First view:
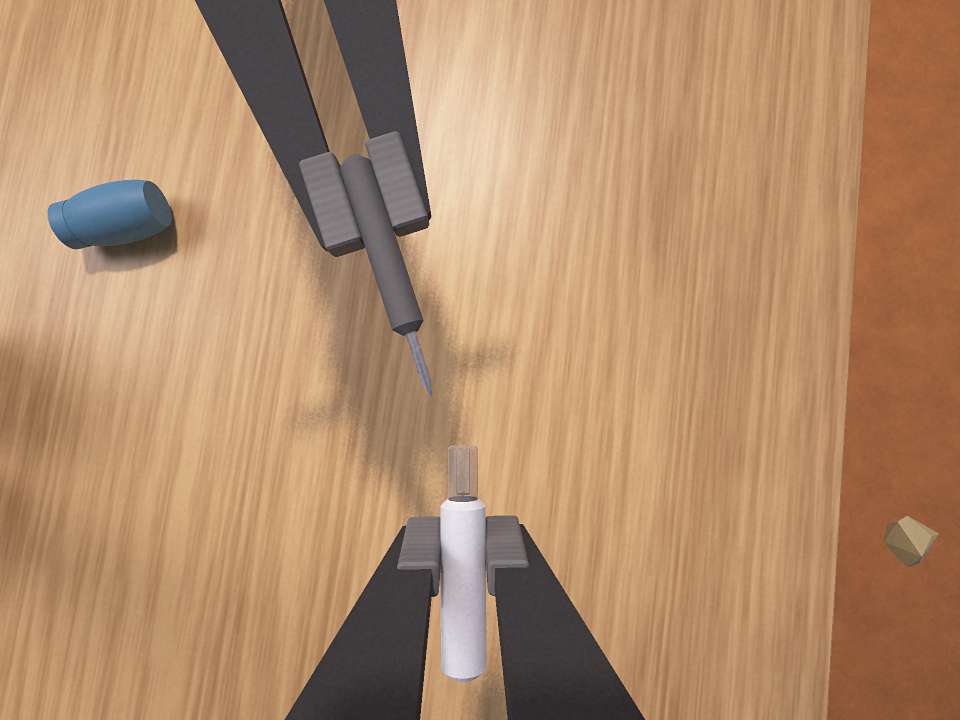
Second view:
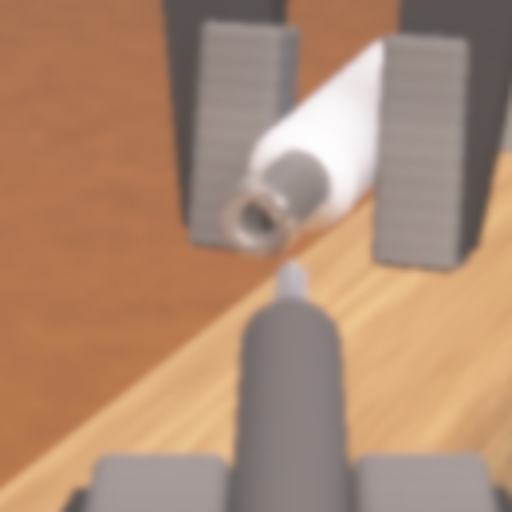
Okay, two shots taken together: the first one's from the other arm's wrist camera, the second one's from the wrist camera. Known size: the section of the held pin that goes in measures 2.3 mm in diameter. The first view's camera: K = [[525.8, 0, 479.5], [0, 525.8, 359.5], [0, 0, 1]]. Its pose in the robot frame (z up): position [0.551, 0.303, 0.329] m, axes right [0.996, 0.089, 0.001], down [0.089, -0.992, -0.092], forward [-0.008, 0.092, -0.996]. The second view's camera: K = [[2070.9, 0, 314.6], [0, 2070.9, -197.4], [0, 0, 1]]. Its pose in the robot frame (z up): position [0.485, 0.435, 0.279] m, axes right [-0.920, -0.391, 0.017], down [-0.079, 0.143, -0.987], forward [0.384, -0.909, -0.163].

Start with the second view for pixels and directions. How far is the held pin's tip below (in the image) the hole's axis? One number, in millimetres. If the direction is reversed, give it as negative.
-1.0
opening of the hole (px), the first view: [462, 446]
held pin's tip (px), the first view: [431, 396]
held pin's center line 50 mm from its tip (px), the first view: [356, 170]
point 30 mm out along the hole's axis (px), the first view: [462, 301]
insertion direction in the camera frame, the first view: [0.01, 1.00, -0.06]
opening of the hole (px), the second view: [254, 223]
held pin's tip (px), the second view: [291, 262]
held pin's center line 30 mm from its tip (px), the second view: [290, 445]
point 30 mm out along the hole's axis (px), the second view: [100, 370]
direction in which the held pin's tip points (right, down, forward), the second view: [-0.01, -0.13, 0.99]
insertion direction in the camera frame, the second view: [0.30, -0.12, 0.95]
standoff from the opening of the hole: 10.1 mm
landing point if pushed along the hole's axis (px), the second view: [332, 219]
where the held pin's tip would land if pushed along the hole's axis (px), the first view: [431, 446]

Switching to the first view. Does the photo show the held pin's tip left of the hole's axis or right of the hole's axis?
left

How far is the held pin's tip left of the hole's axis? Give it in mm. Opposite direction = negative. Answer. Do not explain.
+6.4
